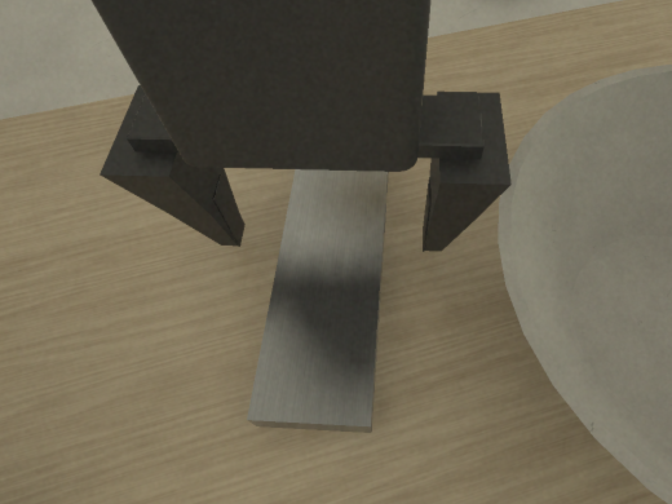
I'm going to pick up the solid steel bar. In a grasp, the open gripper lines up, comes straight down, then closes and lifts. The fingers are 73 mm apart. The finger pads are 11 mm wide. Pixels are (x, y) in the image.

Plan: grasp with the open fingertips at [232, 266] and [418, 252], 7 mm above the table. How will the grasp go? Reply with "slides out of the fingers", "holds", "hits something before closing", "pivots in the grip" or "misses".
holds
